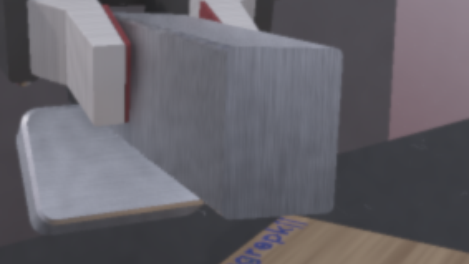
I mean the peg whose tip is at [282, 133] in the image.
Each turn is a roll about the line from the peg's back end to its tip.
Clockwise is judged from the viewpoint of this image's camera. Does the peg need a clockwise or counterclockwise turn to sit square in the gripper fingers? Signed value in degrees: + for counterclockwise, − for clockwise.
+5

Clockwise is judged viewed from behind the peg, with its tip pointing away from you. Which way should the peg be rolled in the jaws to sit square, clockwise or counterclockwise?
clockwise

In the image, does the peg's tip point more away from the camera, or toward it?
toward
